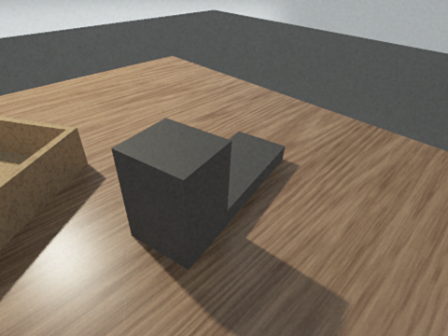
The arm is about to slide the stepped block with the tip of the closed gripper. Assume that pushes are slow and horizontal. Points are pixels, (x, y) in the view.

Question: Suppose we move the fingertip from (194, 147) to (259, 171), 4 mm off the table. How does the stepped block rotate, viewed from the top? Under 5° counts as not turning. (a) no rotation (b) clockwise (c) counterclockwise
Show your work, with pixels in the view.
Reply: In the view, it goes mostly right.
The center of mass is at (199, 183). Projected to the push's height, it's at (200, 206).
The push's line passes above the center of mass.
Pushing right, above the center of mass, turns it clockwise.
Answer: b
